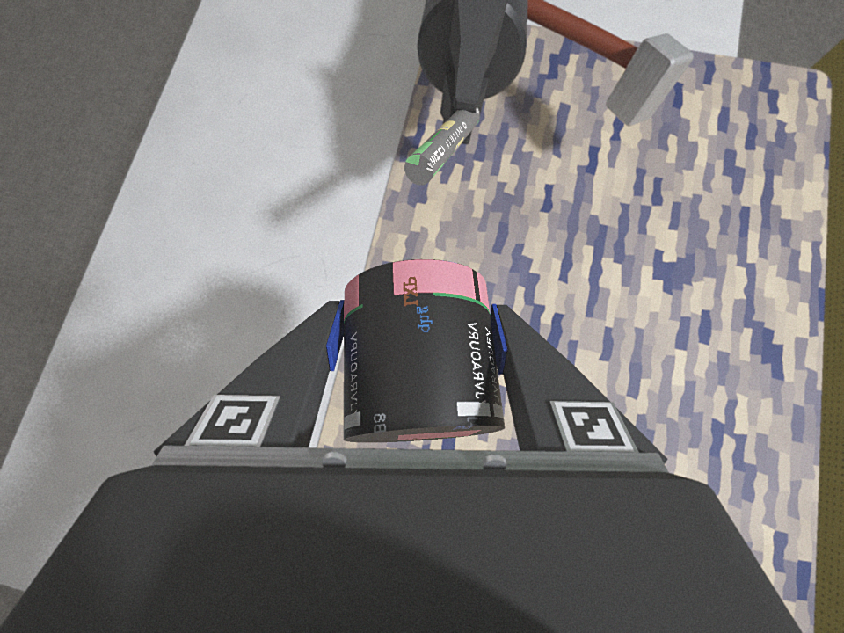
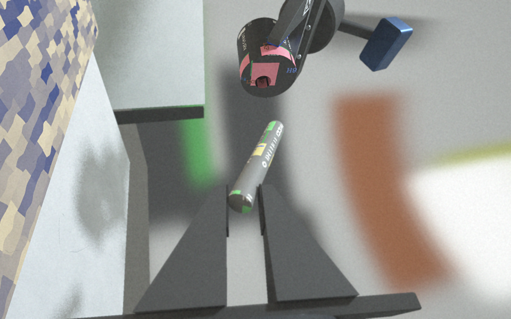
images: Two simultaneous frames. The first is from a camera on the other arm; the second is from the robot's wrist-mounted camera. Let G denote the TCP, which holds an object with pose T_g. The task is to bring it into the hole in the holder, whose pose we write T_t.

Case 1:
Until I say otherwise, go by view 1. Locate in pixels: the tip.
(418,170)
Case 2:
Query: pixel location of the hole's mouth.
(403,298)
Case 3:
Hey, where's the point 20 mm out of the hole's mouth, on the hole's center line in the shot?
(401,253)
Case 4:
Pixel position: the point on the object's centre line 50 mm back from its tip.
(450,135)
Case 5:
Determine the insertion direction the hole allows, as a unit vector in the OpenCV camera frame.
[0.07, 0.93, -0.36]
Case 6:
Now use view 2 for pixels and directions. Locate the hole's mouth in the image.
(263,82)
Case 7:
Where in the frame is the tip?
(275,128)
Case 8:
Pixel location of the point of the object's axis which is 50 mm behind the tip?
(259,162)
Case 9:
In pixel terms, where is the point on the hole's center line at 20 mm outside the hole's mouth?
(265,97)
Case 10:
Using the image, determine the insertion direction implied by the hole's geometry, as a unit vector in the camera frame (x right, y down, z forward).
[-0.11, -0.88, 0.46]
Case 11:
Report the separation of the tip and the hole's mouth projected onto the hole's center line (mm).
60.7 mm
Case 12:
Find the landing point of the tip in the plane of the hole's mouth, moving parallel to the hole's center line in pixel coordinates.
(266,74)
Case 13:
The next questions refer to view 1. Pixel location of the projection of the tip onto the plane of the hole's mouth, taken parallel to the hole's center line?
(428,295)
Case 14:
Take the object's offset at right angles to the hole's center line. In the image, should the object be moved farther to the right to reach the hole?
No
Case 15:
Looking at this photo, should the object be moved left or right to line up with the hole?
It should be moved left.
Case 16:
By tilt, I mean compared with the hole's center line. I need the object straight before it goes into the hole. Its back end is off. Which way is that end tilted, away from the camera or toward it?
Away from the camera.
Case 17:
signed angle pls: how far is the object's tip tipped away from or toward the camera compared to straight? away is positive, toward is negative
-29°
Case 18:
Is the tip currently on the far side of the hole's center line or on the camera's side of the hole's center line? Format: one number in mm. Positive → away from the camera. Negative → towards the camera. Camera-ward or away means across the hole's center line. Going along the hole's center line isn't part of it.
-1.0
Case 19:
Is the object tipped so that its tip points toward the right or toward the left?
Its tip points toward the left.
